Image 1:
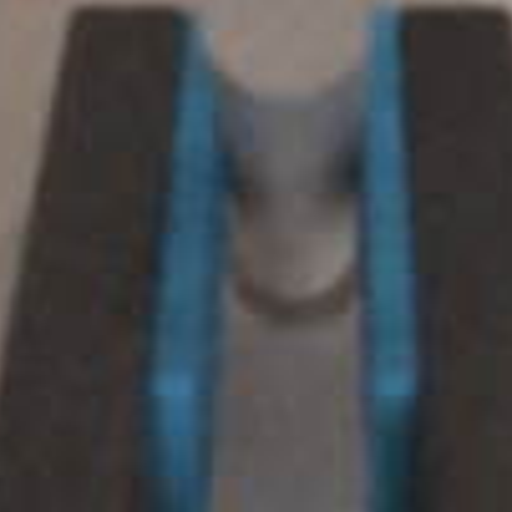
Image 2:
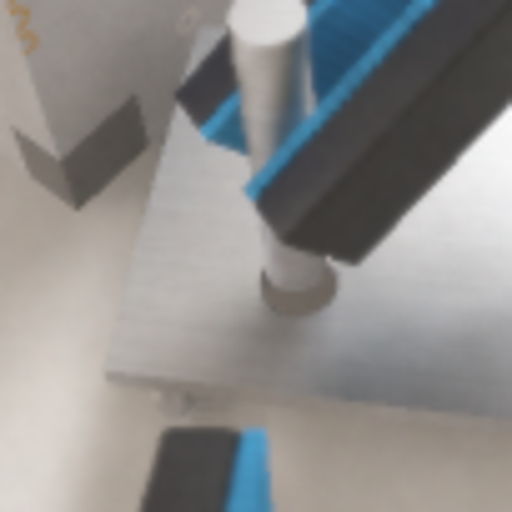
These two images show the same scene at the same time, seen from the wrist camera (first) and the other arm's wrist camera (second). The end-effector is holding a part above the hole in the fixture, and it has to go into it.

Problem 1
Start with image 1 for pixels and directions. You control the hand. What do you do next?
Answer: It's lined up and straight, so guide it straight in.
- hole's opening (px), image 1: [295, 254]
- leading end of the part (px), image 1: [295, 240]
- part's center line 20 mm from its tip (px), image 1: [292, 164]
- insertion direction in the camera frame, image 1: [0.00, 0.43, 0.90]
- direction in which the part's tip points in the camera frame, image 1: [0.00, 0.43, 0.90]
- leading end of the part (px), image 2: [296, 265]
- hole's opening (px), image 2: [299, 282]
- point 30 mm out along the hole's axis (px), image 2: [281, 142]
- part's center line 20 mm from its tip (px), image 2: [285, 173]
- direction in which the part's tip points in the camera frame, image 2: [-0.02, 0.52, 0.85]
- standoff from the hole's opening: 3.9 mm
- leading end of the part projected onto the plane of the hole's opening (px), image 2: [298, 282]
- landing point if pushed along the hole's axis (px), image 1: [296, 252]
